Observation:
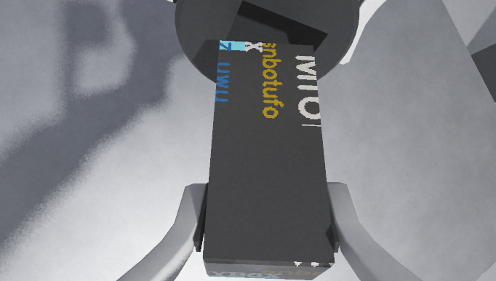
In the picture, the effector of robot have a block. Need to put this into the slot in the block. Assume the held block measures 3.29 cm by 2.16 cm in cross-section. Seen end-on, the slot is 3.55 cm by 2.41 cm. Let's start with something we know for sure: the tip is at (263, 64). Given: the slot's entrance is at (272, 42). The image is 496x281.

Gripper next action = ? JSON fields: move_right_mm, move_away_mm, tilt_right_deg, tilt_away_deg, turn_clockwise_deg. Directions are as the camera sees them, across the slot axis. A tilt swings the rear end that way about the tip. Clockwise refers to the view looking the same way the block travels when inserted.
{"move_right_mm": 3.7, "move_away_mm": 0.1, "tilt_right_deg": 0, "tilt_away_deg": -1, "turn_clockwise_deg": 19}

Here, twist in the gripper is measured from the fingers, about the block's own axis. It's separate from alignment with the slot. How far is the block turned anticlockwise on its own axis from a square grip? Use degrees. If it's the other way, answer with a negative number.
-7

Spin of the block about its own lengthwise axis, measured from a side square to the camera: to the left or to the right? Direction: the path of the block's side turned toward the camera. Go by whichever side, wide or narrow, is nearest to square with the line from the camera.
Right

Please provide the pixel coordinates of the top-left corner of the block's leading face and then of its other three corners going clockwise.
(222, 40), (309, 45), (298, 84), (222, 80)

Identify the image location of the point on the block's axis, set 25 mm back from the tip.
(263, 117)

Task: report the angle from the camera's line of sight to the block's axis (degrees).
45

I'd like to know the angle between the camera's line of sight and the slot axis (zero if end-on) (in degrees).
40

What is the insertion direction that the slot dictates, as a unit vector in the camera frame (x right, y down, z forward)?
[0.04, -0.88, 0.47]

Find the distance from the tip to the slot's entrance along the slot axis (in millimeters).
11.7

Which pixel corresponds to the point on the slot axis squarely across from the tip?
(273, 63)

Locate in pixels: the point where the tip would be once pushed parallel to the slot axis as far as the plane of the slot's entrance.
(263, 42)
